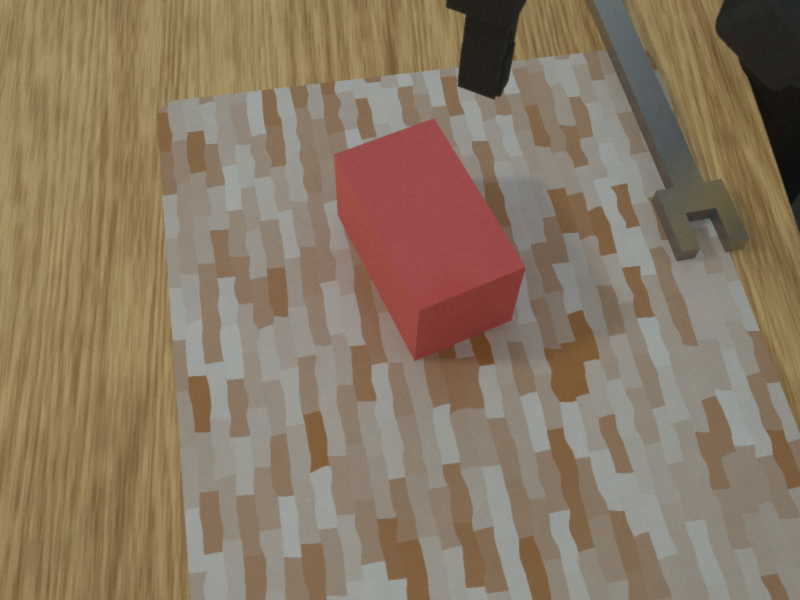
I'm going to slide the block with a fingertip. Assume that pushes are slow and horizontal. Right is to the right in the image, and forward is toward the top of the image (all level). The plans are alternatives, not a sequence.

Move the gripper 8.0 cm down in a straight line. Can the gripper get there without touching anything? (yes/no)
yes

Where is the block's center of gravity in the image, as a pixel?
(424, 238)

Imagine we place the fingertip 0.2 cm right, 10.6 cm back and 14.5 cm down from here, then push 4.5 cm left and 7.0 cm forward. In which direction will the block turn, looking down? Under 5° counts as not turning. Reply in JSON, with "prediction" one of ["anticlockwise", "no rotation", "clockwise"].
{"prediction": "clockwise"}

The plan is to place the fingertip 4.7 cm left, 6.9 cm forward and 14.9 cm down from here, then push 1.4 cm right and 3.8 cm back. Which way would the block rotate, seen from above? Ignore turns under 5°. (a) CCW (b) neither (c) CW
b

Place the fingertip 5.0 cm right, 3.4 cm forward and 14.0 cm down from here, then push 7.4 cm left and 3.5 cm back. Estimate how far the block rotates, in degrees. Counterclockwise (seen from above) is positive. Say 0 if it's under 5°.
15
